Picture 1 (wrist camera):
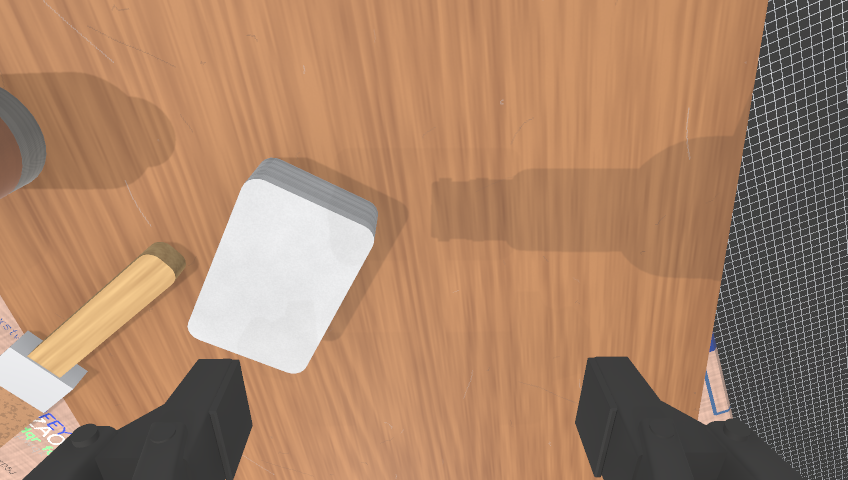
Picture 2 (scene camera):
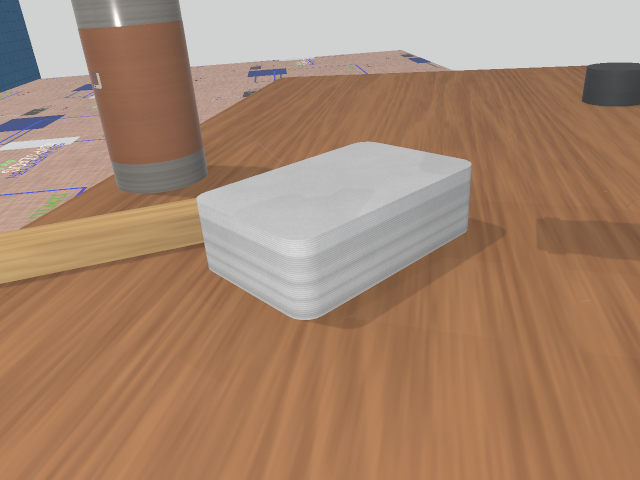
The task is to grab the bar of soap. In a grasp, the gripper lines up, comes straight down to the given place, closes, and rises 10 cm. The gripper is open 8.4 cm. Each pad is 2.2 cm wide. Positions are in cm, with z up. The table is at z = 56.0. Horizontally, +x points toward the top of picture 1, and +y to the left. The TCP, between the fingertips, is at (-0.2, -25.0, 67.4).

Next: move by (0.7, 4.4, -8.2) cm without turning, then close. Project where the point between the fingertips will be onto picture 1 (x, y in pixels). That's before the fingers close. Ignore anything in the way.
(301, 226)

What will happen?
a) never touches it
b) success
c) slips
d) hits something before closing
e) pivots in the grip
a
